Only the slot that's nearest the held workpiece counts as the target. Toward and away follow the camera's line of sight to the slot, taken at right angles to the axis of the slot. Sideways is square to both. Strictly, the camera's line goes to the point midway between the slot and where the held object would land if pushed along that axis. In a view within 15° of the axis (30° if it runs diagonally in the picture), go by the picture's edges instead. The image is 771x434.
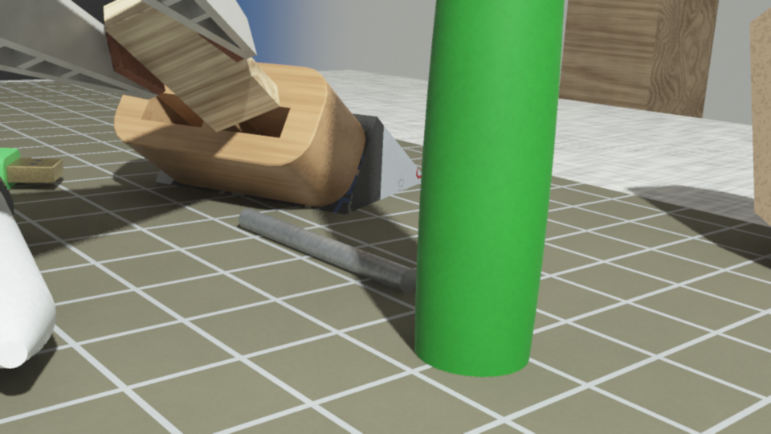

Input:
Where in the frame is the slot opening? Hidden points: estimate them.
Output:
[251, 118]
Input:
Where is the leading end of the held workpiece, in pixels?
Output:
[247, 109]
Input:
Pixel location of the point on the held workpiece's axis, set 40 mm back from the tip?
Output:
[151, 12]
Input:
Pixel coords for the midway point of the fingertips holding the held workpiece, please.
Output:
[197, 59]
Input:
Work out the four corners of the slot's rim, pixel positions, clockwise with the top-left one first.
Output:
[224, 100], [290, 107], [279, 138], [213, 129]
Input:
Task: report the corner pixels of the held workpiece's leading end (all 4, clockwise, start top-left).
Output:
[214, 111], [277, 86], [280, 106], [217, 132]
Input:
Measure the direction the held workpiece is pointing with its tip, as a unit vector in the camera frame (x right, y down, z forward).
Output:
[0.35, 0.39, 0.85]
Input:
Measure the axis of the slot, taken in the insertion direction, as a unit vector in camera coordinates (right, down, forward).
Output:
[0.34, 0.37, 0.87]
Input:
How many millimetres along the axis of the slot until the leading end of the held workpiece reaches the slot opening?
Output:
3.0 mm
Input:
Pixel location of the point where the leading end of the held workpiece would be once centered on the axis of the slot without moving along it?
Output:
[245, 112]
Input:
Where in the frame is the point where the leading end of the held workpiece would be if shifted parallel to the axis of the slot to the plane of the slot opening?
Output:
[252, 115]
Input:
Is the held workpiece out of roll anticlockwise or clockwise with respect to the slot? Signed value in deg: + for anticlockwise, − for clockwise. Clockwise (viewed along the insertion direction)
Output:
29.8
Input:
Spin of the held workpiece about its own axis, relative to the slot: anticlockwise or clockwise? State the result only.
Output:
Anticlockwise
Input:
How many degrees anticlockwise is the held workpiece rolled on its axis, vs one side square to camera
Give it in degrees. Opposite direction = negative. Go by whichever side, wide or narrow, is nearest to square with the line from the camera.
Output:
-28.7
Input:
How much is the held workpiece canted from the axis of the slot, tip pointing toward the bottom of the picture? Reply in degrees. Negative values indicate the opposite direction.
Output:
0.4
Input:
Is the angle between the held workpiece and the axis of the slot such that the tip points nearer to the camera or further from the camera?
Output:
Nearer
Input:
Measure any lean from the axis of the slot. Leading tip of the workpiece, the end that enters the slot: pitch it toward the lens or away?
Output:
Away
